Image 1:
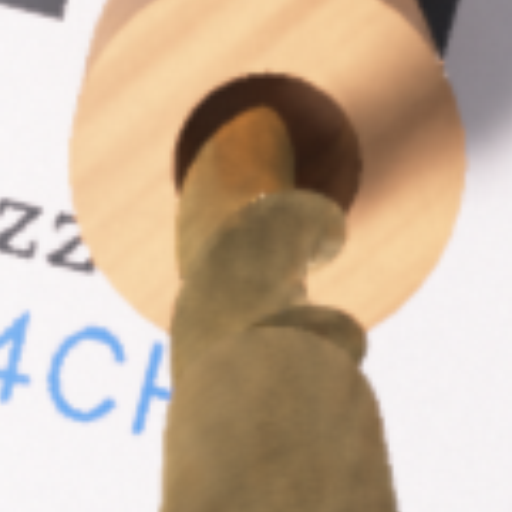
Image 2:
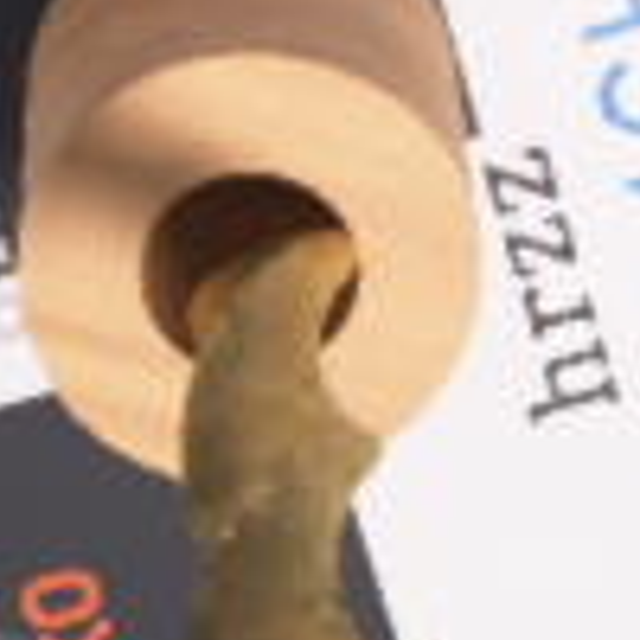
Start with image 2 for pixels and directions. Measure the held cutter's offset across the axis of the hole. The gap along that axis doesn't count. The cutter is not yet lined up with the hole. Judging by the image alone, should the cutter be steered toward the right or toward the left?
Toward the left

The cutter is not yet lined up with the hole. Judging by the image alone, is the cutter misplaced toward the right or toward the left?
Toward the right
